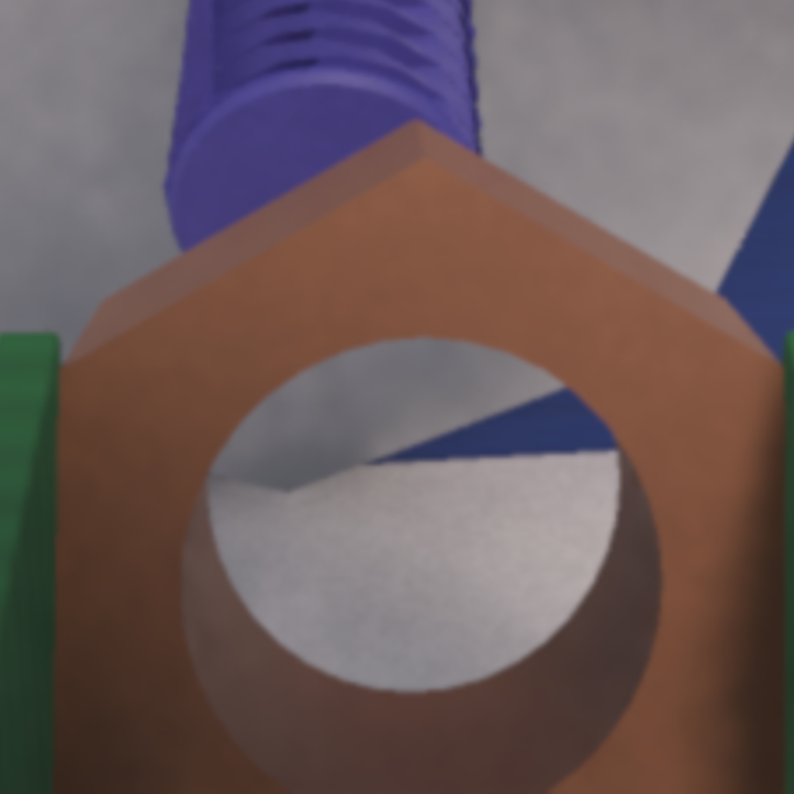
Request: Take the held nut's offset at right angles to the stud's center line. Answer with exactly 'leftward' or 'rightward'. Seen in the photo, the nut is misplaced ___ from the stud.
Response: rightward
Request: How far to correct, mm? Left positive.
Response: 4 mm
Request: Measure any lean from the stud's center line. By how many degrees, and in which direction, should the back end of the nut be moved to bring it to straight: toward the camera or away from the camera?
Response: 29°, away from the camera
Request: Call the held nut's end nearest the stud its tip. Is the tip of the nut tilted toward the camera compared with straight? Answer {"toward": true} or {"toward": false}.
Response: {"toward": false}
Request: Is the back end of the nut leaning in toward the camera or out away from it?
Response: toward
